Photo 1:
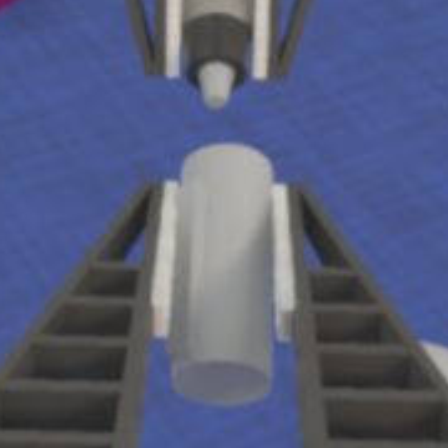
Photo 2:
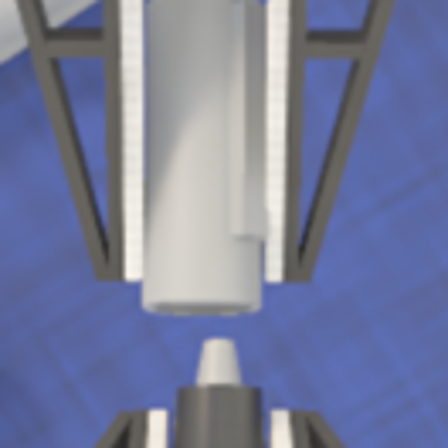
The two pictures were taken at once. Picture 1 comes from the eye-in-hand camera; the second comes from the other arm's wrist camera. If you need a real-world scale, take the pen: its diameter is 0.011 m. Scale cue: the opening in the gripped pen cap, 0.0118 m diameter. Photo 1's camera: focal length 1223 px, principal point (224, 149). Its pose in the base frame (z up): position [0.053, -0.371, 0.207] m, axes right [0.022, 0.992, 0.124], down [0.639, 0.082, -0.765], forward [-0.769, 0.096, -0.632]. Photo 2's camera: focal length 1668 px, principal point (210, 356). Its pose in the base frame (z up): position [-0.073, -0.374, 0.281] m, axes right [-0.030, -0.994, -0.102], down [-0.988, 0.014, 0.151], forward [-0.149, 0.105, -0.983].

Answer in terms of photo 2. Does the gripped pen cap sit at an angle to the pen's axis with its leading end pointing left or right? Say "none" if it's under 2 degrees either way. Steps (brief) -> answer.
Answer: Leading end at (201, 309)
30 mm back along its center line: (203, 68)
If it were straight, that would be at (201, 71)
The difference has a component of 2.1 px right
At about 8.05 px/mm, that's 2.1 / 8.05 = 0.3 mm
Its back end leans asin(0.3 / 30) = 1° that way, so its leading end points left
Answer: none
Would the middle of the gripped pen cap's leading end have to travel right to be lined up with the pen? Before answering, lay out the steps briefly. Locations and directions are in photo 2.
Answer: Leading end at (201, 309), pen at (219, 341)
Gap along the axis ≈ 5.5 mm
Pushed straight on, it lands at (201, 354)
Its miss has a component of 17.7 px left
Scale that way ≈ 8.44 px/mm
Offset = 17.7 / 8.44 = 2.1 mm
Answer: yes
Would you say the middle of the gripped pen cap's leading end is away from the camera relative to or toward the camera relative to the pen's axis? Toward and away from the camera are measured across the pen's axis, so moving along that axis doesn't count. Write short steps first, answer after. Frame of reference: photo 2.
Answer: Photo 2: leading end at (201, 309), pen at (219, 341)
Photo 1: leading end at (227, 169), pen at (215, 101)
Let g be the gap along the axis, d the offset away from photo 2's camera, and s the offset to the right in photo 2
s ≈ -2.1 mm
In photo 2 it looks 4.0 mm out along the axis: 0.99 g - 0.14 d = 4.0
In photo 1 it looks 10.9 mm out along the axis: 0.8 g + 0.59 d = 10.9
Solving: g = 5.6 mm, d = 10.9 mm
Answer: away
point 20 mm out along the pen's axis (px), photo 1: (213, 210)
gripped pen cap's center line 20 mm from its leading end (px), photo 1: (224, 276)
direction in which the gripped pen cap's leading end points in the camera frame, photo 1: [0.02, -0.80, 0.59]
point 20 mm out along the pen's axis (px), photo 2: (218, 172)
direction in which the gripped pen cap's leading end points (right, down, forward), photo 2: [-0.01, 1.00, -0.09]
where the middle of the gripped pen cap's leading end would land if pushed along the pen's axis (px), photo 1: (227, 141)
